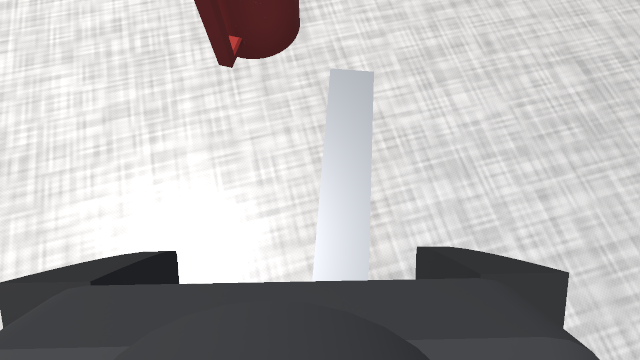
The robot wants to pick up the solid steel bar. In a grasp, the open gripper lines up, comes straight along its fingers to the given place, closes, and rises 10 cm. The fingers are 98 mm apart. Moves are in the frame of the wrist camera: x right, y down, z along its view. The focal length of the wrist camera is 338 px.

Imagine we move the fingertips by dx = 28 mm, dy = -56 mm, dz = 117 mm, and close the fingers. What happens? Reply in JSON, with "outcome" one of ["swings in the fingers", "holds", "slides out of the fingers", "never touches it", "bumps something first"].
{"outcome": "swings in the fingers"}

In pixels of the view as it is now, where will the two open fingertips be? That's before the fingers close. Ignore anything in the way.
[280, 155] and [409, 154]

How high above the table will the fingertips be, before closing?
20 mm

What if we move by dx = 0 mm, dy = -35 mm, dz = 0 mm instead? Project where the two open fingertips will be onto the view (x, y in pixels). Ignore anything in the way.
[178, 185] and [415, 182]

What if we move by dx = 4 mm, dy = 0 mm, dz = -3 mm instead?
[184, 273] and [426, 268]
